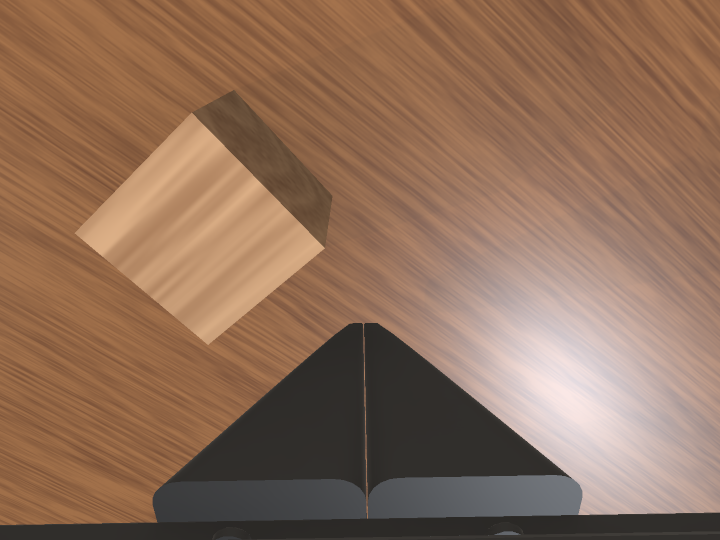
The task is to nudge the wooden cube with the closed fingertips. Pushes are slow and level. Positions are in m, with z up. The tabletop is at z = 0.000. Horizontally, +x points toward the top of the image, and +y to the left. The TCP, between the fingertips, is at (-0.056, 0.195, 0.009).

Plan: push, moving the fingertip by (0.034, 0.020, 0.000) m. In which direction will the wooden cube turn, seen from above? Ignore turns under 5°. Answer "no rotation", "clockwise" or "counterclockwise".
counterclockwise

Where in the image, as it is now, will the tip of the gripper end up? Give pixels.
(272, 204)

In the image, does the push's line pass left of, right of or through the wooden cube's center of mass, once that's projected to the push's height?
Right of it
